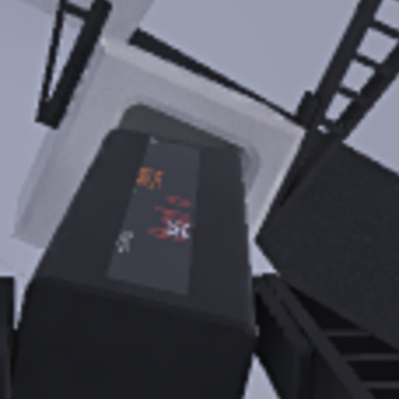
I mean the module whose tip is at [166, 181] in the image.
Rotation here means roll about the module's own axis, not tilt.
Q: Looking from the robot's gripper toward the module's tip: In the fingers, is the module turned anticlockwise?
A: no
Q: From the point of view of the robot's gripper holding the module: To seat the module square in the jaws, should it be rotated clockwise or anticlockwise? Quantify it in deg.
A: anticlockwise, 11°
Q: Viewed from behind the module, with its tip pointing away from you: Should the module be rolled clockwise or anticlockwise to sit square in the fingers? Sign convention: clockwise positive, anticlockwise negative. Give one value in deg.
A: -11
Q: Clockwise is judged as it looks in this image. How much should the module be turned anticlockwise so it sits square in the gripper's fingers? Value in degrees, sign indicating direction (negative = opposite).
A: 11
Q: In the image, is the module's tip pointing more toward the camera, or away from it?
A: away
